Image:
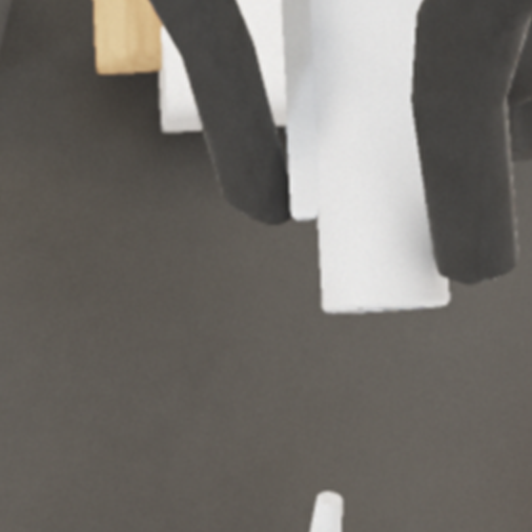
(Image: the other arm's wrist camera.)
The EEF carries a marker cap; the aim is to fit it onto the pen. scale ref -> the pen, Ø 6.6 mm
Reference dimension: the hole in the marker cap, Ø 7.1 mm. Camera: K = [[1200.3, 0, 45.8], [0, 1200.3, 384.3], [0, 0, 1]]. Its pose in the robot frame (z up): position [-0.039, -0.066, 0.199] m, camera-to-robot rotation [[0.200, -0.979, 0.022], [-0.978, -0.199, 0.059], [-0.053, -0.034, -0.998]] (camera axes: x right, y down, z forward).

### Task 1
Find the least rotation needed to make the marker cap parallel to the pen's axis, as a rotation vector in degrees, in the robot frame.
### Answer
[7, -27, -4]
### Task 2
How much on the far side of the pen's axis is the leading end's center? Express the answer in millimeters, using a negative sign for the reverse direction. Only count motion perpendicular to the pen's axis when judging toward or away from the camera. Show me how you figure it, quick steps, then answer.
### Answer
Leading end at [385, 308], pen at [329, 498]
Gap along the axis ≈ 12.4 mm
Pushed straight on, it lands at [368, 431]
Its miss has a component of 71.8 px further from the camera
Scale that way ≈ 5.88 px/mm
Offset = 71.8 / 5.88 = 12.2 mm
So: 12.2
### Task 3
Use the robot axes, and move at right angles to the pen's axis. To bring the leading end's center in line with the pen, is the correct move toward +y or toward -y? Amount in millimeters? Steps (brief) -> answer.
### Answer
Move to the right ≈ -2.5 mm, along [0.06, -0.98, 0.20]
Move further from the camera ≈ -12.2 mm, along [0.52, -0.13, -0.84]
y: -2.5 × -0.98 + -12.2 × -0.13 = 4.0 mm
So: 4.0 mm +y
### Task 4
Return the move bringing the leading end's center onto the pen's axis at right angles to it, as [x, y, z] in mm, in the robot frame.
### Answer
[-6.5, 4.1, 9.8]
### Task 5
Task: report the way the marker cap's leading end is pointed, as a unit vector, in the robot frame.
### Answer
[-0.97, -0.25, -0.05]
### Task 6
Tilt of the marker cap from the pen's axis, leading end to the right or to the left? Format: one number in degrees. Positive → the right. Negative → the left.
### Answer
10
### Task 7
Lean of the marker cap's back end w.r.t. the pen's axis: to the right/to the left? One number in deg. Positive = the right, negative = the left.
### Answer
-10
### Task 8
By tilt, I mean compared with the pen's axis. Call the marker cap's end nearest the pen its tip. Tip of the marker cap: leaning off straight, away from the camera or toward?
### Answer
Toward
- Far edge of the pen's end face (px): [330, 492]
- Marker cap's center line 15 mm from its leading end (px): [376, 136]
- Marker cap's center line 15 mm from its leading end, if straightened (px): [408, 140]
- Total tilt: 28°
